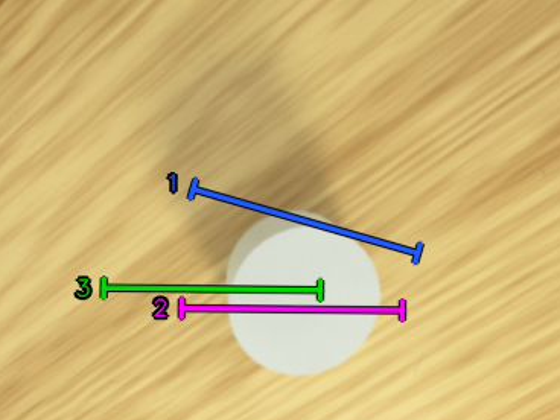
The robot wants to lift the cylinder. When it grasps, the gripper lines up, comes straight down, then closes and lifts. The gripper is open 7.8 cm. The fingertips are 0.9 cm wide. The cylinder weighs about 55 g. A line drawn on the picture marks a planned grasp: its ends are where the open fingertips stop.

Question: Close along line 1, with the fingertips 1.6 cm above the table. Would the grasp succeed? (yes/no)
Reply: no
